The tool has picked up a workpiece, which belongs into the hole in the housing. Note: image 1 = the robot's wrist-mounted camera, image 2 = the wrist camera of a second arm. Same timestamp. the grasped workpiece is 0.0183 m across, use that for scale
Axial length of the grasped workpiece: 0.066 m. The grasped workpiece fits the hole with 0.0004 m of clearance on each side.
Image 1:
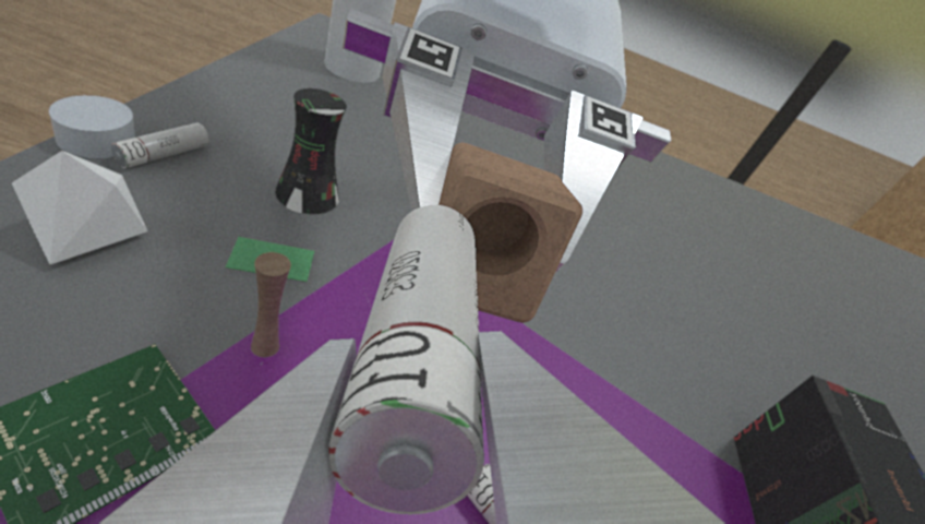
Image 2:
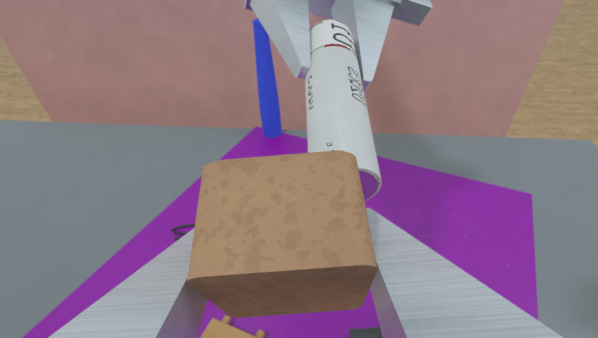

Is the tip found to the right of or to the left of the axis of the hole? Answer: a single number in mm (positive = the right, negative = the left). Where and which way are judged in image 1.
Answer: -15.0
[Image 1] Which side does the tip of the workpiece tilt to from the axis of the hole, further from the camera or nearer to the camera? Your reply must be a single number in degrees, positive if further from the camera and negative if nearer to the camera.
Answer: -1
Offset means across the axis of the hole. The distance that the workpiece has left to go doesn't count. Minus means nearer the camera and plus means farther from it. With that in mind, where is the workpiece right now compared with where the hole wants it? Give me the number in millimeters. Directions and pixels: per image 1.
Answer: -2.8 mm
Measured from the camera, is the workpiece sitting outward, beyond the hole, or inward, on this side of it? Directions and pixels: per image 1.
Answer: Inward
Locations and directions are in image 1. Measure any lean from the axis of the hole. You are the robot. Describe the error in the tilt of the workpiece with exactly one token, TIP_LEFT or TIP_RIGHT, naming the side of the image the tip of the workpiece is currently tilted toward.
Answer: TIP_RIGHT
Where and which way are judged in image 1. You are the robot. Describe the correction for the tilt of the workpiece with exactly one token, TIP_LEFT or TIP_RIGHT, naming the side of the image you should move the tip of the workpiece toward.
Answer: TIP_LEFT
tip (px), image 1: [435, 241]
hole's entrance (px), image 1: [500, 243]
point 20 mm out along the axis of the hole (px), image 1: [511, 281]
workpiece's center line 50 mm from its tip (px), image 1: [416, 380]
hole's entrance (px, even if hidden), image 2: [286, 186]
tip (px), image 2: [345, 188]
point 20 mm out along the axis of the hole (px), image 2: [284, 125]
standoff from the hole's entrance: 0.6 mm
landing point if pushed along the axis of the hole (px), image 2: [345, 190]
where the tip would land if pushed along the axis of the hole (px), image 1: [435, 240]
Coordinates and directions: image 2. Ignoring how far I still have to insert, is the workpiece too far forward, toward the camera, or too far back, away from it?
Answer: It's too far back.
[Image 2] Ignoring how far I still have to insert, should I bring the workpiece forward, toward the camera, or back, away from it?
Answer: I should bring it forward.
